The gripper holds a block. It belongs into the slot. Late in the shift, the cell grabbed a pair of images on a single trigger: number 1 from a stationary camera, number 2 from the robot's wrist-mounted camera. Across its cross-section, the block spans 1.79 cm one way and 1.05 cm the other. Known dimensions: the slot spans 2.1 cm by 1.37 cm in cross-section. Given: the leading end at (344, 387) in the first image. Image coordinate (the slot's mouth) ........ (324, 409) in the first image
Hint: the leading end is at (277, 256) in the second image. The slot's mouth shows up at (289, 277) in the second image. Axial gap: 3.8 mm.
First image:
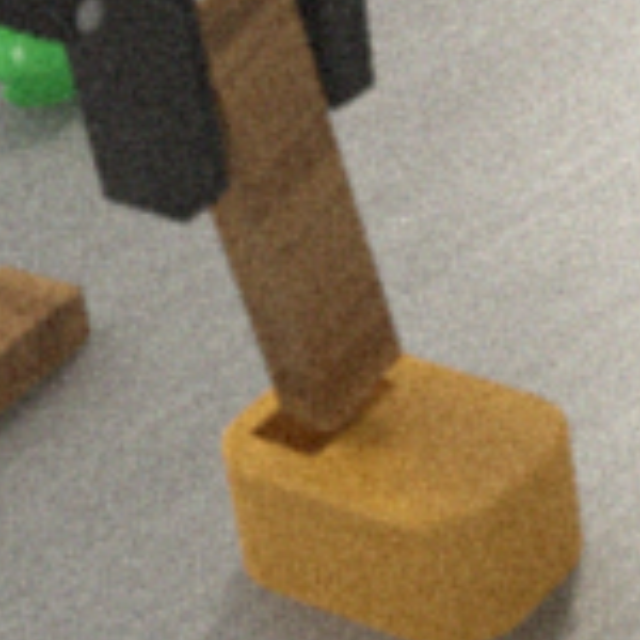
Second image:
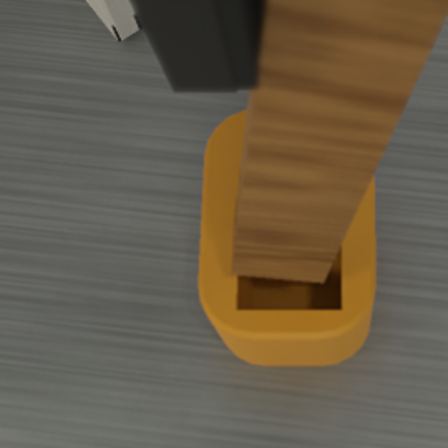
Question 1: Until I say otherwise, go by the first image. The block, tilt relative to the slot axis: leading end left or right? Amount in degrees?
right, 6 deg
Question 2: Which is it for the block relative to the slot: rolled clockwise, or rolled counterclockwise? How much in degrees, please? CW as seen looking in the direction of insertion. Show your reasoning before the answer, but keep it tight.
Across its leading end, its midline runs from (313, 424) to (374, 351)
Matched to the slot, that would run from (313, 424) to (374, 351)
So it's rolled about 0°
So: 0 deg
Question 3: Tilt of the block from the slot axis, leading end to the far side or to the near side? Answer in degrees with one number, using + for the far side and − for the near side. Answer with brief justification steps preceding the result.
Leading end at (344, 387)
50 mm back along its center line: (270, 164)
If it were straight, that would be at (298, 114)
The difference has a component of 35.7 px to the near side
At about 3.43 px/mm, that's 35.7 / 3.43 = 10.4 mm
Its back end leans asin(10.4 / 50) = 12° that way, so its leading end points to the far side
So: 12
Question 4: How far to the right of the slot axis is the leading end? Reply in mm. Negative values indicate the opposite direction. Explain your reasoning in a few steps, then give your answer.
Leading end at (344, 387), slot at (324, 409)
Gap along the axis ≈ 3.8 mm
Pushed straight in, it lands at (347, 406)
Its miss has a component of 23.7 px right
Scale that way ≈ 6.55 px/mm
Offset = 23.7 / 6.55 = 3.6 mm
So: 3.6
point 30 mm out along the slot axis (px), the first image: (296, 249)
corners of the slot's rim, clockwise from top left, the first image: (245, 434), (332, 362), (400, 384), (315, 458)
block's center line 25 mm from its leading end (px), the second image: (298, 182)
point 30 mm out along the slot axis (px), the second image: (274, 204)
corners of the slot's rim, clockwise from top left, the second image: (238, 246), (342, 245), (342, 310), (236, 310)
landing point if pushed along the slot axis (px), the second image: (279, 263)
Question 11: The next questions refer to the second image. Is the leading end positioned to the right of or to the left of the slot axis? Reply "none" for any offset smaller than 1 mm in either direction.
left
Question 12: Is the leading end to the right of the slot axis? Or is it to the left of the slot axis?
left
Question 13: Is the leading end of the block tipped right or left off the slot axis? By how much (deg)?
left, 13 deg
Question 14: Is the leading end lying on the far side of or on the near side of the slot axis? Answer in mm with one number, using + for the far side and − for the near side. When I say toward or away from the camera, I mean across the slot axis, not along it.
3.4
